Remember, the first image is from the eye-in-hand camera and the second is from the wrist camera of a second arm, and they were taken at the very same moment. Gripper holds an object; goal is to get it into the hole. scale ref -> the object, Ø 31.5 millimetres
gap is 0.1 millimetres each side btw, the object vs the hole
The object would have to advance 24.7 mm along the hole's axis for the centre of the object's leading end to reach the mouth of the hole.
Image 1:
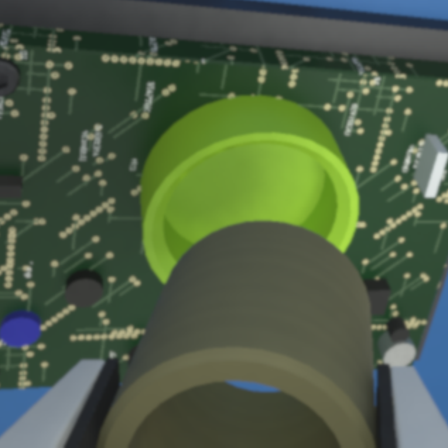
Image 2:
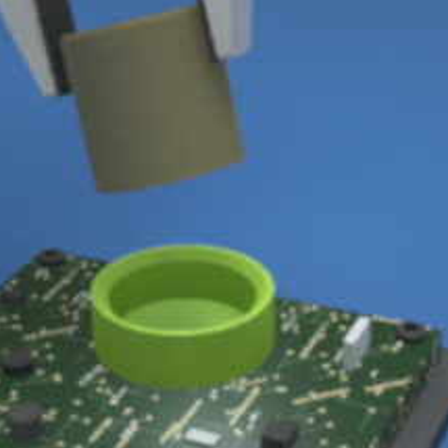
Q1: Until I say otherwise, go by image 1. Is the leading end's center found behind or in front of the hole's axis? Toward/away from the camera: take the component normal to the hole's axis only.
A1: In front
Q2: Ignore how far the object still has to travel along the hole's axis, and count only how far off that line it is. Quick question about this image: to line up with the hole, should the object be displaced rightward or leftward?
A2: It should be displaced rightward.
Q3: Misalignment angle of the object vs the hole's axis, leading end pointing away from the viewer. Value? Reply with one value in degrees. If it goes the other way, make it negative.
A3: 16.5
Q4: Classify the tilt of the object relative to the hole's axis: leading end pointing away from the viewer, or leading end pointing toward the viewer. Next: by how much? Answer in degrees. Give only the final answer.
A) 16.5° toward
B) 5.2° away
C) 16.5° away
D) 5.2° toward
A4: C
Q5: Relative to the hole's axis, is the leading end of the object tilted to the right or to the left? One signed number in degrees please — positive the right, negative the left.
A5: 12.8
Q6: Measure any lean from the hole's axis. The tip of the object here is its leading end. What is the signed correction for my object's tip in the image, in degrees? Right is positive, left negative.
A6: -12.8°
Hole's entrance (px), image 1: (254, 225)
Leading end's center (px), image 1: (265, 318)
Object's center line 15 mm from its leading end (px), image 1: (253, 382)
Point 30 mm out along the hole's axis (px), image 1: (287, 356)
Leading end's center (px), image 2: (170, 173)
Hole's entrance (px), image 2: (181, 287)
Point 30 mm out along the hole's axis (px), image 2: (177, 156)
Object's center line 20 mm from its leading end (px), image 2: (148, 77)
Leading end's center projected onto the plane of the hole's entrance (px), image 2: (174, 280)
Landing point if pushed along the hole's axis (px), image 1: (241, 214)
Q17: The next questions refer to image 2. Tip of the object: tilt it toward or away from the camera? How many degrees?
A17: Away, 17.7°
